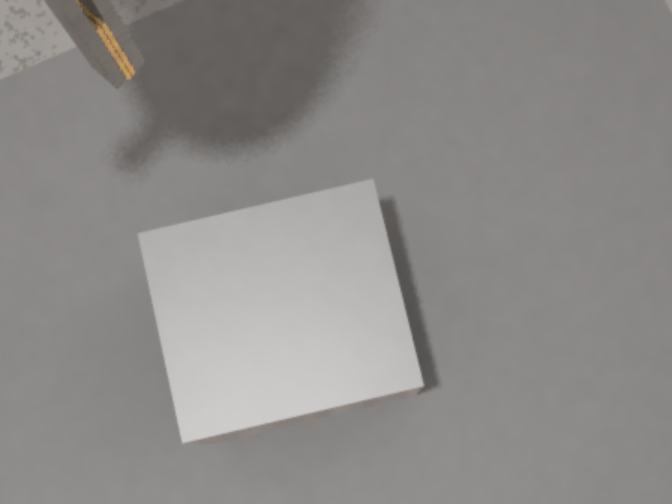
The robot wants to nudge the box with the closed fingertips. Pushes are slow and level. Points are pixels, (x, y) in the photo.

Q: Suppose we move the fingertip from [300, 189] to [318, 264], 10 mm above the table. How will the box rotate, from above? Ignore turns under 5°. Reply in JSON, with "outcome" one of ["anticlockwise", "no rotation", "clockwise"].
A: {"outcome": "clockwise"}
